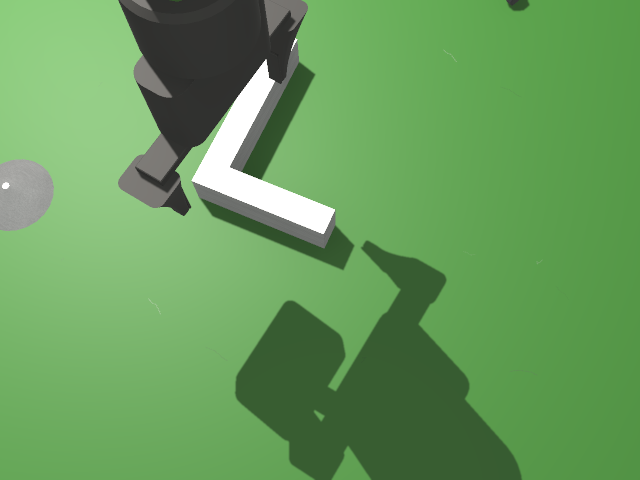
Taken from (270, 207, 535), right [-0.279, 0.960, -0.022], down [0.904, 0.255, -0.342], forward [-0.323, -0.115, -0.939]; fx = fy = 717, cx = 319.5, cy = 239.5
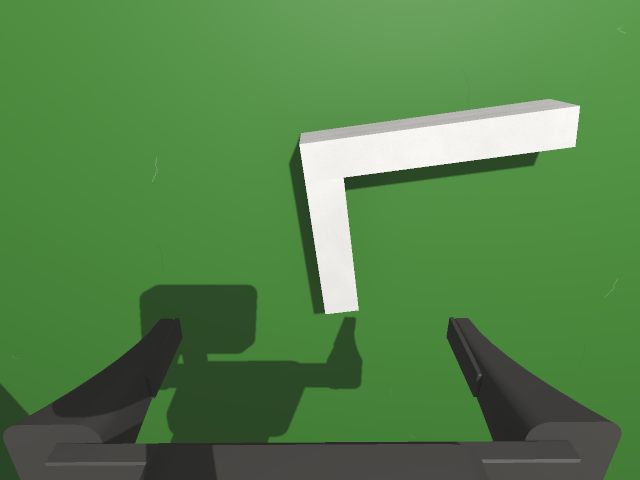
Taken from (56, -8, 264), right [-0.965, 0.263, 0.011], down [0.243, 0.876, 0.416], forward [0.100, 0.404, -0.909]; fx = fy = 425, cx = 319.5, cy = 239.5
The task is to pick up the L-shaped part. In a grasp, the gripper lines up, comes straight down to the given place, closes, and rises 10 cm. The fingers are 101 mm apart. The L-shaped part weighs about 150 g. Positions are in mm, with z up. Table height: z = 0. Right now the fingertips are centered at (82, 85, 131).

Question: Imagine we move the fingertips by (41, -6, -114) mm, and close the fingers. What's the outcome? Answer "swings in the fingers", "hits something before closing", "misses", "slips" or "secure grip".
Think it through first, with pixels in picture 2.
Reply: Open fingertips: (167, 224) and (328, 224)
Their height above the table: 17 mm
Way in: a finger hits the L-shaped part at (330, 227).
Answer: hits something before closing
